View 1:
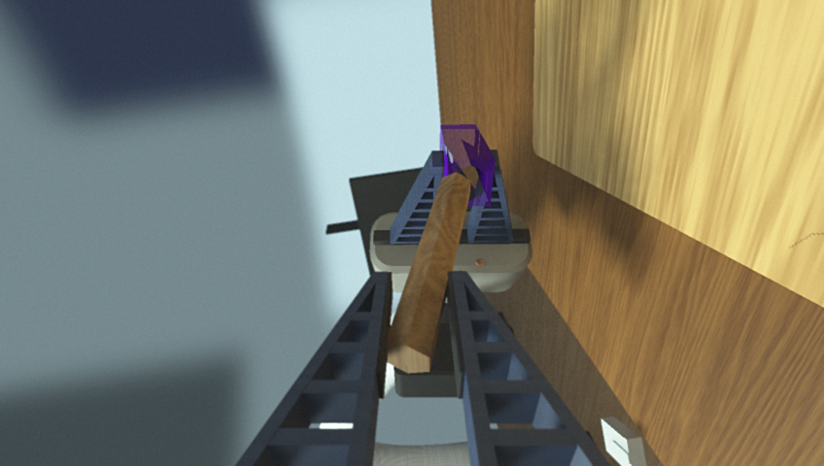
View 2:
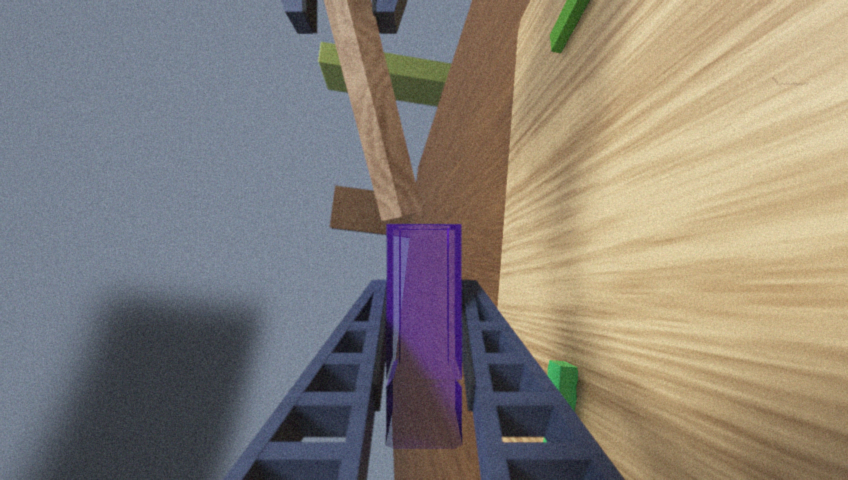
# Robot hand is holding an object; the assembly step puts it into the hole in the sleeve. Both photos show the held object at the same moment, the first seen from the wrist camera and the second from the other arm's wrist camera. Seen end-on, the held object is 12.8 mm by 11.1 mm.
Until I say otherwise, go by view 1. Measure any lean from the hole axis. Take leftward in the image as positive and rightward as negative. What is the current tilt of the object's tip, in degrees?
-16.4°
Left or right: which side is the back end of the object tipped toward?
Left
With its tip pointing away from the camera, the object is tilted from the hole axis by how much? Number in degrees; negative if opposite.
-6.1
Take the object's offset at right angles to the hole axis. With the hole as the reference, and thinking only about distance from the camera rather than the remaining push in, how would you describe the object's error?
Closer to the camera than the target
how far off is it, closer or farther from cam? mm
closer, 2.0 mm
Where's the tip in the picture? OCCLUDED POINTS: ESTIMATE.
(456, 186)
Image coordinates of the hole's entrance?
(469, 183)
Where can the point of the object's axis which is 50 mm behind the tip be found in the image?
(428, 283)
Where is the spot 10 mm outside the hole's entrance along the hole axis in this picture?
(473, 194)
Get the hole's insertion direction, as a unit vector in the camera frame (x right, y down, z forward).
[0.01, -0.51, 0.86]
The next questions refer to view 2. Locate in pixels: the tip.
(402, 214)
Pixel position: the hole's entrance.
(424, 227)
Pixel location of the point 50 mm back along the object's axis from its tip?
(353, 22)
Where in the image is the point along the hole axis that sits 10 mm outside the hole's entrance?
(424, 190)
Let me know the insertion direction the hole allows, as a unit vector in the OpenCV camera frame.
[0.00, 1.00, -0.04]
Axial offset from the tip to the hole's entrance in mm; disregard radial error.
3.4 mm
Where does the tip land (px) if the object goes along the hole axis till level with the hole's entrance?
(402, 227)
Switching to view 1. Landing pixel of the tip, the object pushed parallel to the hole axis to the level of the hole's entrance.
(455, 182)
